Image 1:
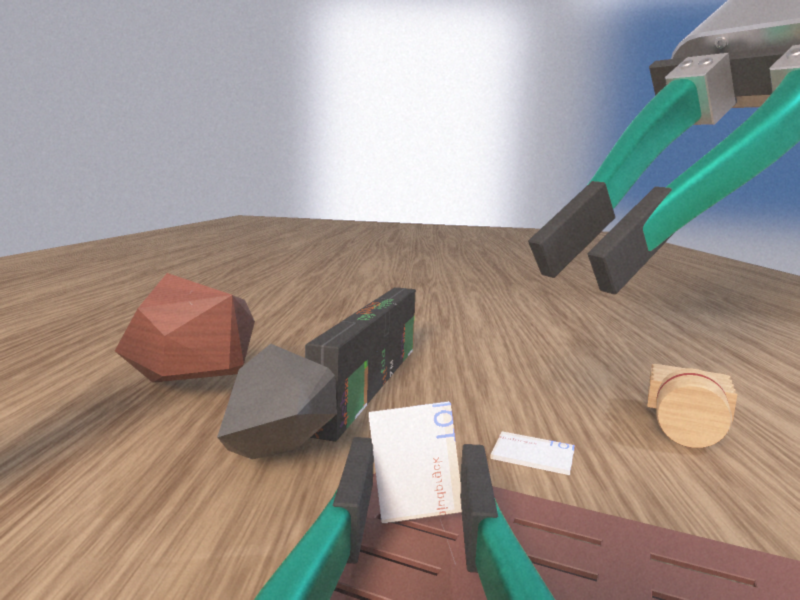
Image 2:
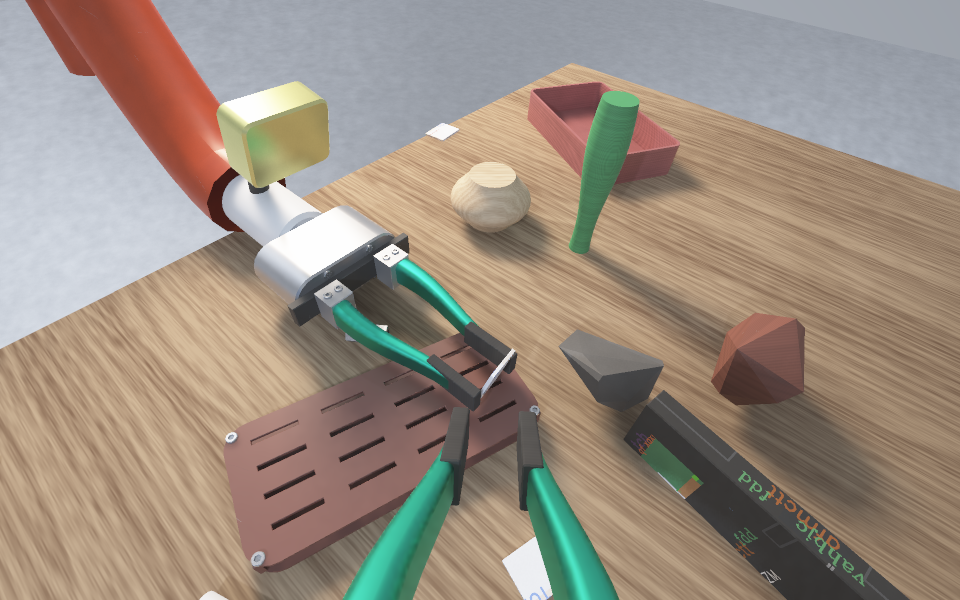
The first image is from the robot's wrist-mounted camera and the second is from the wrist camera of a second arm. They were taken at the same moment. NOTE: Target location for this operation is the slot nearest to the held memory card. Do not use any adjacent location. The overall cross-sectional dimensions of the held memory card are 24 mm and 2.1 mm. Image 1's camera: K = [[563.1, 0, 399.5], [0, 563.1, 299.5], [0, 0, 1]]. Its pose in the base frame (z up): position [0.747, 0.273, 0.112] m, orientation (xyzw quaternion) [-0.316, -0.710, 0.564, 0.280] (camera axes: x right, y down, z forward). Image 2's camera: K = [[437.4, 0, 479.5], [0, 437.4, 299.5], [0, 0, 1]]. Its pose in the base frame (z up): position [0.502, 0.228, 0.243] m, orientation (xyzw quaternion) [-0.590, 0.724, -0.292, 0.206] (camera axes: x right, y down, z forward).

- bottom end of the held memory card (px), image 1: x=422, y=516
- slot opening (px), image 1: x=415, y=525
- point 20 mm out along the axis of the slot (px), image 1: x=419, y=462
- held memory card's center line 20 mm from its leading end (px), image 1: x=414, y=448
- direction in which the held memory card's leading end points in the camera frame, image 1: [0.12, 0.99, -0.02]
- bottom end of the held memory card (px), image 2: x=484, y=391
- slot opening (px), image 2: x=484, y=389
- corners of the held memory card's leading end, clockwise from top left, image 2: x=493, y=377, x=496, y=379, x=474, y=406, x=471, y=403
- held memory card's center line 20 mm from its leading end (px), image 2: x=496, y=373
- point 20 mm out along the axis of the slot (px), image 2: x=485, y=370
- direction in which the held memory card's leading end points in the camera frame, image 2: [-0.32, 0.63, 0.71]
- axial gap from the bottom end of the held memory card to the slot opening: 2.1 mm
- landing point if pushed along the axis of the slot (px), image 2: x=484, y=393
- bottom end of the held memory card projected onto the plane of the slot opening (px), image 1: x=422, y=523
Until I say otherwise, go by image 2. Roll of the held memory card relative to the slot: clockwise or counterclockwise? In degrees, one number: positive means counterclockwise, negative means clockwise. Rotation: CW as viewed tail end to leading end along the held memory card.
26
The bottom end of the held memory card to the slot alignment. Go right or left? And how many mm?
0.3 mm left
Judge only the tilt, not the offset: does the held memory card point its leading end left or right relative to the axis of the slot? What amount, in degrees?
16° left
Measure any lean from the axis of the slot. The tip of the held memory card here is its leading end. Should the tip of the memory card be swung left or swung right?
It should be swung right.
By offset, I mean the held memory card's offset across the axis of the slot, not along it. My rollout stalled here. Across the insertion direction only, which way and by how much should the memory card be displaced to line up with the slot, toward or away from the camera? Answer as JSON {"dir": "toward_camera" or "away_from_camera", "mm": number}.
{"dir": "away_from_camera", "mm": 2.5}
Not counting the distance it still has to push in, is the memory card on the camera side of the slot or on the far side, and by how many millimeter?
On the camera side, 2.5 mm.
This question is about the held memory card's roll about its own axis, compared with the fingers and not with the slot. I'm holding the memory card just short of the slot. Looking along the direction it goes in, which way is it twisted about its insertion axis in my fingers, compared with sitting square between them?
Counterclockwise
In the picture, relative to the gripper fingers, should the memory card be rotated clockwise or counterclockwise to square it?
It should be rotated clockwise.
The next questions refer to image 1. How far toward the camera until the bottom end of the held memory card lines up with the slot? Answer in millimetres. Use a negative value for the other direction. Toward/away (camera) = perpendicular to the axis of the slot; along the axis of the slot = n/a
1.7
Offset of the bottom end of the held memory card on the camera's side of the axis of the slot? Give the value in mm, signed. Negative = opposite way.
-1.7
